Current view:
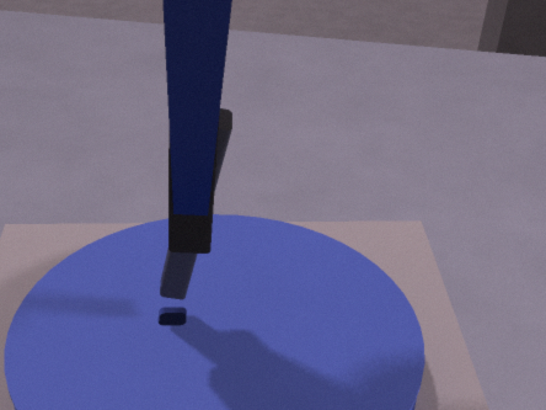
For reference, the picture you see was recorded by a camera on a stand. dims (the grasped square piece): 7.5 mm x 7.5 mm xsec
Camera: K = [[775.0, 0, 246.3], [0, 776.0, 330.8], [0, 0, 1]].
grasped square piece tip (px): (173, 288)
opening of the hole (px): (172, 316)
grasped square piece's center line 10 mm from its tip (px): (178, 265)
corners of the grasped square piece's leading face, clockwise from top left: (160, 276), (186, 280), (185, 300), (159, 296)
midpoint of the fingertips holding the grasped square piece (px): (190, 220)
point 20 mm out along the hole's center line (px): (168, 262)
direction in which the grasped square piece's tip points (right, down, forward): [-0.23, 0.59, 0.77]
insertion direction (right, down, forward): [-0.01, 0.74, 0.67]
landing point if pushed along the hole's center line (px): (174, 316)
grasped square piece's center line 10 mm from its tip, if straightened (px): (171, 260)

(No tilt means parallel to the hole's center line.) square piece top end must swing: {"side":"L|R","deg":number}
{"side":"L","deg":11.5}

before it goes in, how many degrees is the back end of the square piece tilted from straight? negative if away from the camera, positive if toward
+11.9°

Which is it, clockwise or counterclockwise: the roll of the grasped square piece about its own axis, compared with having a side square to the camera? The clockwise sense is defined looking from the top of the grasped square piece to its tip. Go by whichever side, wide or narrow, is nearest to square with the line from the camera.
counterclockwise
